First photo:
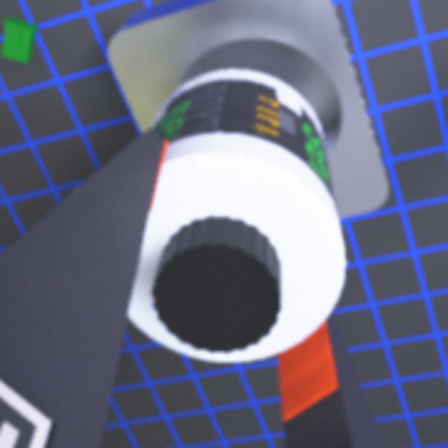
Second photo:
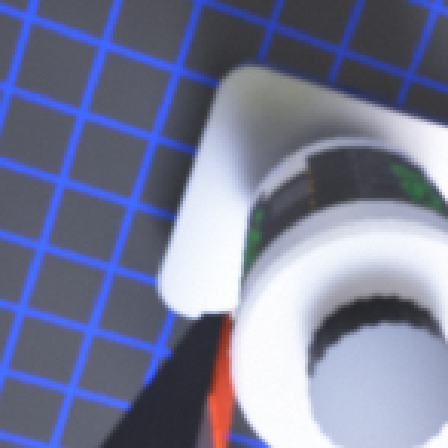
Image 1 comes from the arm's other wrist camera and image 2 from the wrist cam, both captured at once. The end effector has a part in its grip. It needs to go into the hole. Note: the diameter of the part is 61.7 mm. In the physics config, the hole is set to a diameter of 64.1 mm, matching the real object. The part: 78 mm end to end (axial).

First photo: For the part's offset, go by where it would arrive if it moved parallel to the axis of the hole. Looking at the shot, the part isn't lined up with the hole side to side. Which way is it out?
Left
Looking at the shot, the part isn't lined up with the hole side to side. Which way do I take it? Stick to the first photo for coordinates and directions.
Right
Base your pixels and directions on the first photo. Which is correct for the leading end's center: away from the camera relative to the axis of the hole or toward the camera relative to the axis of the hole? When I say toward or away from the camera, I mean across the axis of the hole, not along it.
away
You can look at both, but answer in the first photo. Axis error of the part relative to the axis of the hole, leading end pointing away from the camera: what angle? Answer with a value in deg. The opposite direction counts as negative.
4
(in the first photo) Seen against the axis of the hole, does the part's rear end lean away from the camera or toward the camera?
toward
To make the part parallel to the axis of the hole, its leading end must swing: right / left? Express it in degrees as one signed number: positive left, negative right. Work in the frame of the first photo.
0
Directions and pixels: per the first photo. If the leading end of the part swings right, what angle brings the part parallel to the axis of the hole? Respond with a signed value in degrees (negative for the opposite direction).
0
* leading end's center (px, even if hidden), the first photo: (236, 150)
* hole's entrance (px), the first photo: (256, 118)
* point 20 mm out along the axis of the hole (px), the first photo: (253, 144)
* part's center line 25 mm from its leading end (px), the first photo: (231, 185)
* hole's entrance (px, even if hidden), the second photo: (345, 240)
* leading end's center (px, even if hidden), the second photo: (348, 235)
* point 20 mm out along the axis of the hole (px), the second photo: (348, 264)
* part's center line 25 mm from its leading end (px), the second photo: (357, 273)
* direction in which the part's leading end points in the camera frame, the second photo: [-0.12, -0.25, 0.96]
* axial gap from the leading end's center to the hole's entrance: 16.7 mm
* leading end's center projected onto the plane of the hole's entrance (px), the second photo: (346, 217)
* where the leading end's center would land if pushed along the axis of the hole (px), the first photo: (239, 127)
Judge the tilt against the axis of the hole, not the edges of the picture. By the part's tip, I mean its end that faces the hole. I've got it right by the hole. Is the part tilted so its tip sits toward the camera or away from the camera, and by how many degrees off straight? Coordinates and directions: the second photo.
Tip toward the camera, 4°
